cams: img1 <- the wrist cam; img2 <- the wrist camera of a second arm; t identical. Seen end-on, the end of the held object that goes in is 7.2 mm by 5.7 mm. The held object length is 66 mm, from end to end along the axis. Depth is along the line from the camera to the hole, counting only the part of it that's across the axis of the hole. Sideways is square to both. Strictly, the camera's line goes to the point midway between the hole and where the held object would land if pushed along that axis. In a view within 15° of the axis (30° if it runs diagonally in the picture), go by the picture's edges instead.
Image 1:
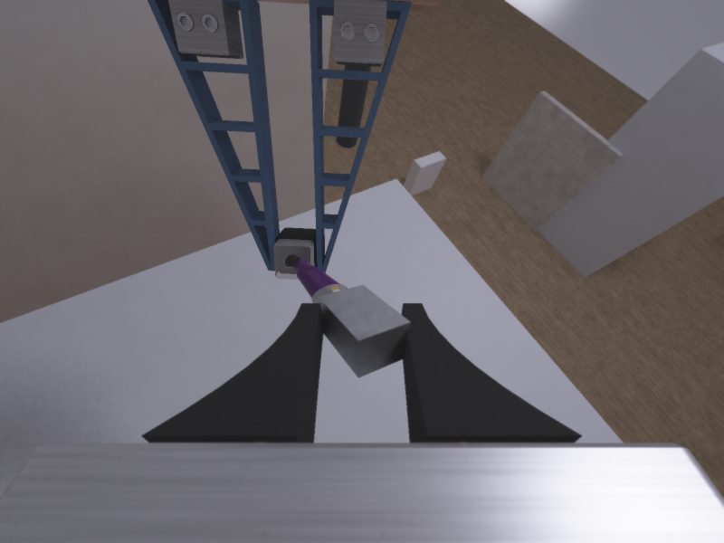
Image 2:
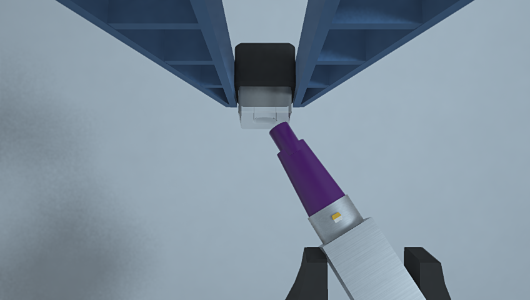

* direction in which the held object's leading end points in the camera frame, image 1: [-0.51, -0.36, 0.78]
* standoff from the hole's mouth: 1.9 mm
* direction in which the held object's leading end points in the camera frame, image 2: [-0.51, -0.83, 0.22]
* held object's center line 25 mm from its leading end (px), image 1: (324, 289)

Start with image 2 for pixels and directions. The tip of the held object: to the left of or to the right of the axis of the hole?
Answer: right
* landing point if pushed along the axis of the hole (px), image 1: (302, 264)

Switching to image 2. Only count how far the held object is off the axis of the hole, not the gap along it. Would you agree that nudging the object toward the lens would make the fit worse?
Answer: No

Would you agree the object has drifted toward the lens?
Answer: No

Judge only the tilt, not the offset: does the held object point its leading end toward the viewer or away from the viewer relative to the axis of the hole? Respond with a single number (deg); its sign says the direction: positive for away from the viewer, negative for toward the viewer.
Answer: -1
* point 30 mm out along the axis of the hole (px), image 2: (264, 212)
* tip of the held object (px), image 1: (301, 266)

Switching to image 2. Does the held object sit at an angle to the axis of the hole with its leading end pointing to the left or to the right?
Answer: left

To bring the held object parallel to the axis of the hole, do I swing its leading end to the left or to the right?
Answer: right
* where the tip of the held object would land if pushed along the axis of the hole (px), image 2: (277, 122)
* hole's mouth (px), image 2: (264, 121)
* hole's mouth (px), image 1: (292, 263)
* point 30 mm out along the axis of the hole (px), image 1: (275, 293)
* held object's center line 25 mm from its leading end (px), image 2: (318, 192)
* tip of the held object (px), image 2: (277, 127)
